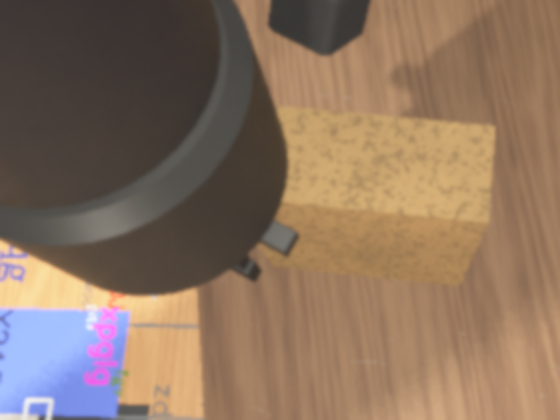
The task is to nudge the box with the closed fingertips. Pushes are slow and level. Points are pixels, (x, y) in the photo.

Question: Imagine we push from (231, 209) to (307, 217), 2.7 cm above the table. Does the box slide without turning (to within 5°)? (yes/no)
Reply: yes
